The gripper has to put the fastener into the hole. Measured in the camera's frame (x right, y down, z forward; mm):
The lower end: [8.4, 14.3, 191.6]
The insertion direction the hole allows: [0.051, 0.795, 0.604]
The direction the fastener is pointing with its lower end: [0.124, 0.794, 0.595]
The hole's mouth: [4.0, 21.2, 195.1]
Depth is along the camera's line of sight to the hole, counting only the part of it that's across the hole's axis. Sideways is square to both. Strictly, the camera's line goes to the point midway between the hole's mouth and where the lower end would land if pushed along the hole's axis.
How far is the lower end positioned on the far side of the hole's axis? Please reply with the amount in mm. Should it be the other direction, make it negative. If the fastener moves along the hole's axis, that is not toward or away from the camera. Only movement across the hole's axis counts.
1.4

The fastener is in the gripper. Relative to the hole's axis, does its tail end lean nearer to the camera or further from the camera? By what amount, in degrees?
further, 0.4 degrees

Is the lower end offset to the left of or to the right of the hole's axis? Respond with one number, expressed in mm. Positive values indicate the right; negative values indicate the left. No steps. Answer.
4.8

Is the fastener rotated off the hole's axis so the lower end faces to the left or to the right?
right
